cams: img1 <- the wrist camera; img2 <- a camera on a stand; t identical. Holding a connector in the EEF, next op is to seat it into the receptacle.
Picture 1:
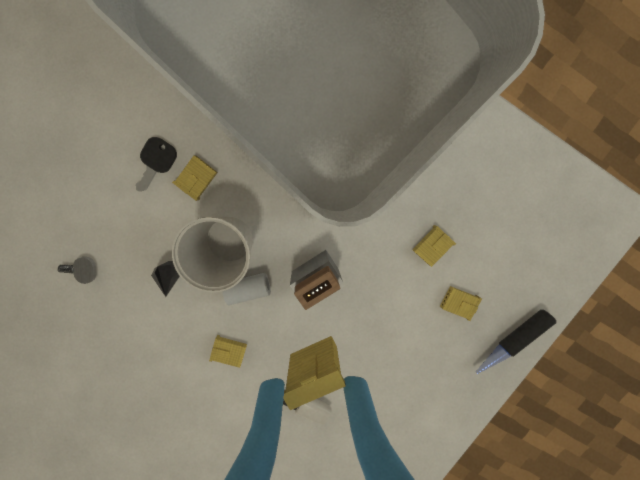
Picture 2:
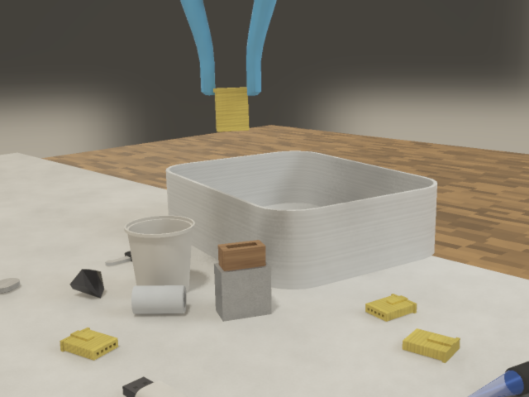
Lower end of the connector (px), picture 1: (313, 350)
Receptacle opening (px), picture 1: (317, 291)
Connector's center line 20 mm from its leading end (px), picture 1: (313, 382)
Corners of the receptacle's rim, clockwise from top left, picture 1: (301, 295), (327, 279), (332, 287), (307, 302)
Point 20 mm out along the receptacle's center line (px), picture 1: (318, 304)
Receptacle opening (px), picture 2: (241, 245)
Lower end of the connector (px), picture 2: (232, 130)
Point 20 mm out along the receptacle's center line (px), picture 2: (240, 212)
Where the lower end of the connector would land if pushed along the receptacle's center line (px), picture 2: (236, 243)
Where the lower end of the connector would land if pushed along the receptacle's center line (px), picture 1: (310, 288)
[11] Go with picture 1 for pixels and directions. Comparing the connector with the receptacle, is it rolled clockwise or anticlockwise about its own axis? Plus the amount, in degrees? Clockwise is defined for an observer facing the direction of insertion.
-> Clockwise, 7.3°
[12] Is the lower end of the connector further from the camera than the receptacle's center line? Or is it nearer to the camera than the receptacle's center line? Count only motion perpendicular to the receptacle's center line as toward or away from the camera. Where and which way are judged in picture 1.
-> Nearer
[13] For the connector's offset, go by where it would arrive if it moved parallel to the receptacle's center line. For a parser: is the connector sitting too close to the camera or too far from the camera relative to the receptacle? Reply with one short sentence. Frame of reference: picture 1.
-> It is too close to the camera.
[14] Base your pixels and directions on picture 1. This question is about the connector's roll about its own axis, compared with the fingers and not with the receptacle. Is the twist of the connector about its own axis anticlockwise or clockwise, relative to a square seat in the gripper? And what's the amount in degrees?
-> Anticlockwise, 24.6°
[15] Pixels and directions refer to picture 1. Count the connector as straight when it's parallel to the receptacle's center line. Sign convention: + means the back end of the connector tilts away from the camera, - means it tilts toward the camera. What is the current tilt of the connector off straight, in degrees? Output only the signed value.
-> -2.4
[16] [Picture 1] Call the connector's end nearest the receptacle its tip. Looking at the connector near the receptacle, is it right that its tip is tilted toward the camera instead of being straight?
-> No
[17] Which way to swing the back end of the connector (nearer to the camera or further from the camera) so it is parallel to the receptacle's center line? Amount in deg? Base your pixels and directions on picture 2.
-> Nearer, 2.7°
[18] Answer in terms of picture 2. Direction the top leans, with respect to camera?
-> Away from the camera.
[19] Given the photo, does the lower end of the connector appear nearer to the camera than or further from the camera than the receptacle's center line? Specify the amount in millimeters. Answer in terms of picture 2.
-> Further, 3 mm
